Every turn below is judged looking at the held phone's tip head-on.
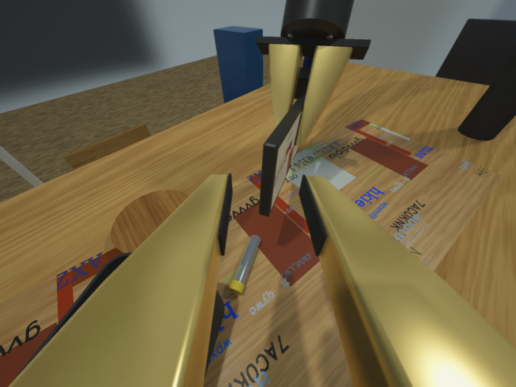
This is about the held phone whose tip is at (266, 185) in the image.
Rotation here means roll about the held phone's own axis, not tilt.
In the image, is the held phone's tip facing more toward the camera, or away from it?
Toward
